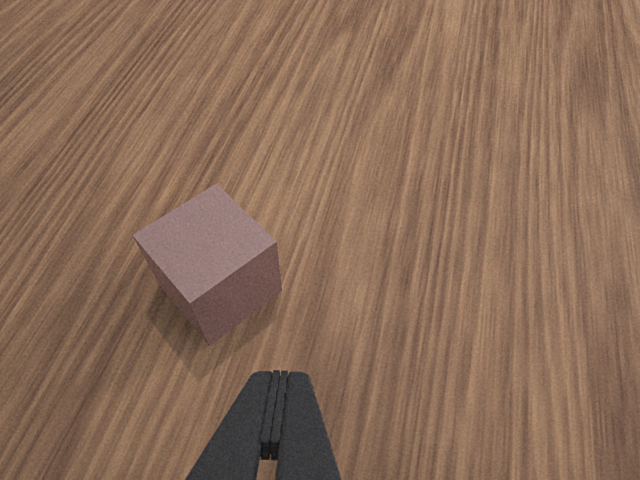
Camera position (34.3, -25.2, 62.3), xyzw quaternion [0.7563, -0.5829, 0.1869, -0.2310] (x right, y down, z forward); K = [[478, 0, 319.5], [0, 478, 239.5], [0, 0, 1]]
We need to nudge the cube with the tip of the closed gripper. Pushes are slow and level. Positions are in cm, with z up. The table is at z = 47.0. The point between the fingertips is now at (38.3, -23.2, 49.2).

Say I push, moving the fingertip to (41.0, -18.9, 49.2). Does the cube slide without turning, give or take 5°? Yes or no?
No
